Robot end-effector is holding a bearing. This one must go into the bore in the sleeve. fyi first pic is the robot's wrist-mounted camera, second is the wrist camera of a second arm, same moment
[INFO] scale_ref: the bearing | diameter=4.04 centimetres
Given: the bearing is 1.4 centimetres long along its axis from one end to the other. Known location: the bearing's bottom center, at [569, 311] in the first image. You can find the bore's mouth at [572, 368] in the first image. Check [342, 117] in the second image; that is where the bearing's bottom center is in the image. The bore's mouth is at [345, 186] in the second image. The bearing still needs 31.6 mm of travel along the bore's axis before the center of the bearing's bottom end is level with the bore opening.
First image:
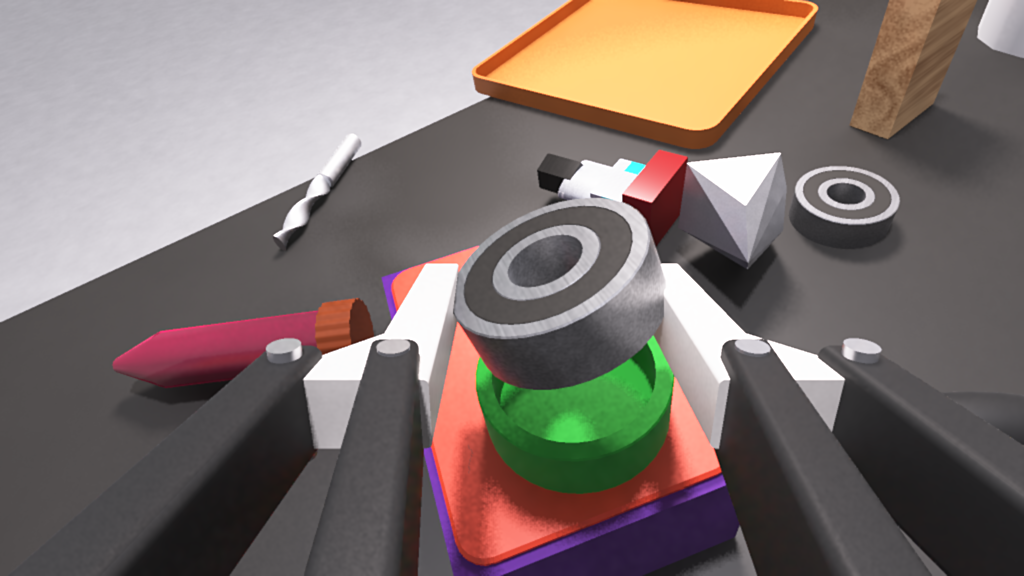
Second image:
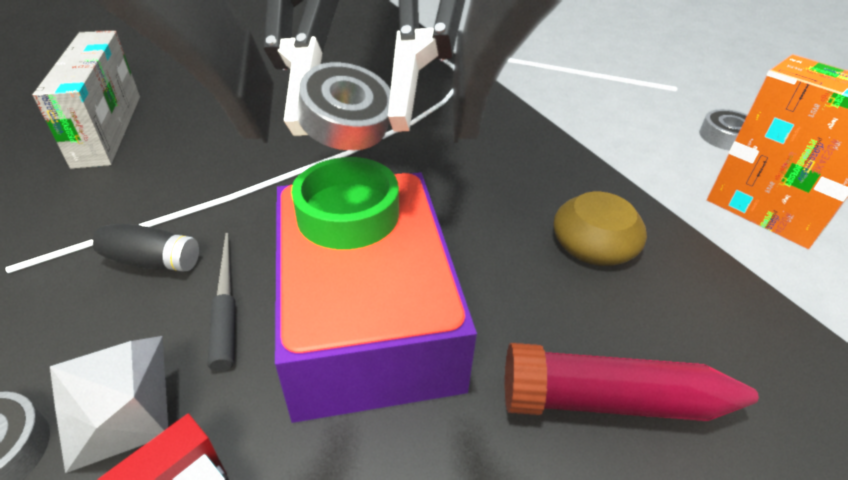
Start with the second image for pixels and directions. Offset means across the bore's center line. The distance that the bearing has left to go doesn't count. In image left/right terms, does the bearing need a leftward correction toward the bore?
Yes
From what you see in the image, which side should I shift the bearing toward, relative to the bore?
The left
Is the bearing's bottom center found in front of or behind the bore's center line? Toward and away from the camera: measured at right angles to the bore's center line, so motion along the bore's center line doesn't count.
Behind
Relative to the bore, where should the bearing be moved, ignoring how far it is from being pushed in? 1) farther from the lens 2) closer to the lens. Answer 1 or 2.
2
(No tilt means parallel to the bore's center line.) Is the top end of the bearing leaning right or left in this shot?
Right.
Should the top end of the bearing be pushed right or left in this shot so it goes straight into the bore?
Left.
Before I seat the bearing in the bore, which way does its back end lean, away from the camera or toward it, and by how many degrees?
Toward the camera, by 13 degrees.
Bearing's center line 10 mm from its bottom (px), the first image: [551, 275]
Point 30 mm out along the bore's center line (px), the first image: [563, 287]
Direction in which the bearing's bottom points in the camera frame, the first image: [0.39, 0.73, 0.56]
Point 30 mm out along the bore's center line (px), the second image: [340, 130]
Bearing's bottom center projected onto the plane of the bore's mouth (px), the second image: [347, 175]
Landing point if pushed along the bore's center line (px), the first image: [577, 396]
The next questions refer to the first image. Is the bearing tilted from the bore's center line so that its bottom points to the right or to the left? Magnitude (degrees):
15 degrees right
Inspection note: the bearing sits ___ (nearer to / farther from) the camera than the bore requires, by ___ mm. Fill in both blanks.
Nearer to, 8.4 mm
